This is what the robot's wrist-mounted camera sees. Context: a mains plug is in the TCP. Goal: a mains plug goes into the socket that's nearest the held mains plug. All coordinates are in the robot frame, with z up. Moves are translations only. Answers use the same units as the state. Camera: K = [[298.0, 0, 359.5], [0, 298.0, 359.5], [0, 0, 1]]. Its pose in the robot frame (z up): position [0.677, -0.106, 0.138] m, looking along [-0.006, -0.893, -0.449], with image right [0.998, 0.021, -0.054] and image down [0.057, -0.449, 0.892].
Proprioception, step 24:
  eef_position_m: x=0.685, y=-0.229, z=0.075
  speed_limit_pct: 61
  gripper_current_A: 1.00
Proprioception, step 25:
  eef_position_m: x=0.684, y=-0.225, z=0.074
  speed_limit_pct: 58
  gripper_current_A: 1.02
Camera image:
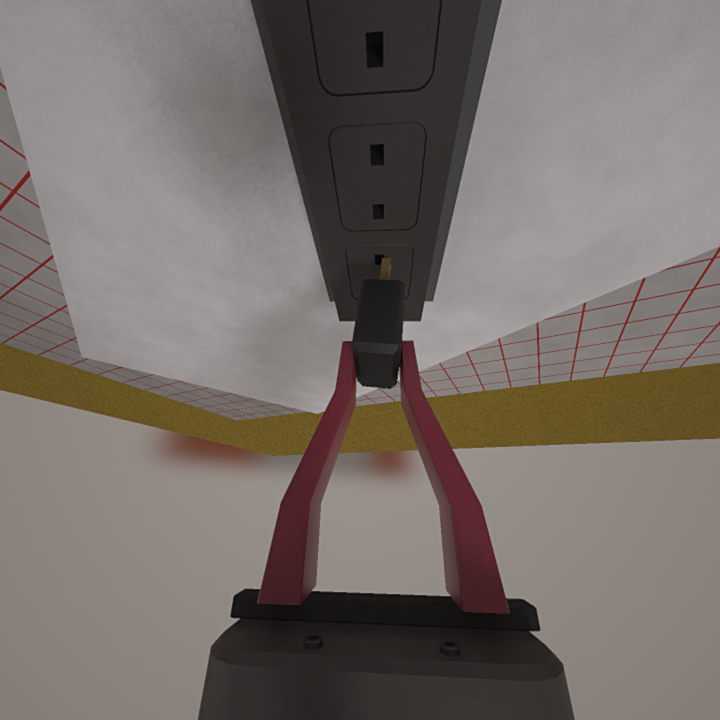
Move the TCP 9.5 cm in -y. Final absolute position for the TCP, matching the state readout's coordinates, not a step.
x=0.684, y=-0.320, z=0.074
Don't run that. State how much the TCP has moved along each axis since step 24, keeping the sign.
x=-0.001, y=0.004, z=-0.001
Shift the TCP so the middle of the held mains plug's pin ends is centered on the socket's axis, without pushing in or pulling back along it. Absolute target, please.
x=0.681, y=-0.228, z=0.074
